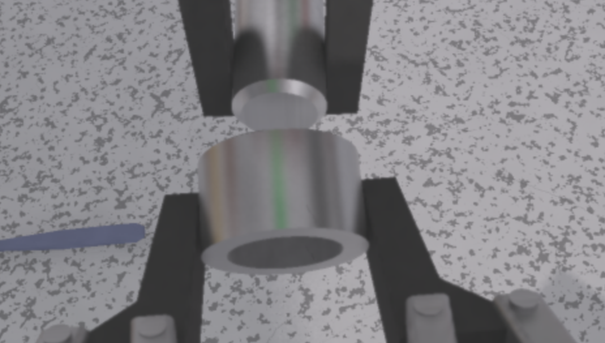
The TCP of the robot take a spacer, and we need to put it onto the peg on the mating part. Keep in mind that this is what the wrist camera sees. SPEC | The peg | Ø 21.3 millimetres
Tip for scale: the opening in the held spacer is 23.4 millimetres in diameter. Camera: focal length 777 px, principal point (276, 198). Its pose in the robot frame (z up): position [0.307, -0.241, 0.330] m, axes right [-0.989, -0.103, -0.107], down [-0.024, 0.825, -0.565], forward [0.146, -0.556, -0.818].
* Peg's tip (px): (279, 115)
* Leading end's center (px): (278, 161)
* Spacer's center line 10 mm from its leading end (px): (281, 206)
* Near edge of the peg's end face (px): (279, 92)
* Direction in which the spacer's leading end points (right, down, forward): [-0.07, -0.94, 0.34]
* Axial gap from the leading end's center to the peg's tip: 14.9 mm
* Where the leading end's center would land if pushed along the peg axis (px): (278, 102)
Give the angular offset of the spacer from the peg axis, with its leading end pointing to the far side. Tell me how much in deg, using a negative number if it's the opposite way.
-8
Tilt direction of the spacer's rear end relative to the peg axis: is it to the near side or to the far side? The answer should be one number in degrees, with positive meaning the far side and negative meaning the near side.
8
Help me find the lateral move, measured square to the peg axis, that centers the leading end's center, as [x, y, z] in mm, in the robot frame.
[0.3, -0.5, -4.7]
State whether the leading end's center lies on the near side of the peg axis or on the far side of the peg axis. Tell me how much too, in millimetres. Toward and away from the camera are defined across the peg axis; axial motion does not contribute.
4.7 mm to the near side
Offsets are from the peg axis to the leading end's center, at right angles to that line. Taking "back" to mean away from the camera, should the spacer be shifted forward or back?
back
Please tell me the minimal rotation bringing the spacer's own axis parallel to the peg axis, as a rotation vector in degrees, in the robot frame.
[9, 0, -3]
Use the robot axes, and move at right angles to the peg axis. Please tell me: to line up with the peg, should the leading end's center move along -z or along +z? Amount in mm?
4.7 mm -z
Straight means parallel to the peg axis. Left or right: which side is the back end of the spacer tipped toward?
Right
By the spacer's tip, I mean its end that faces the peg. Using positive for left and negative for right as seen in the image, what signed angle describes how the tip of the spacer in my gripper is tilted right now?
4°
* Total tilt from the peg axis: 9°
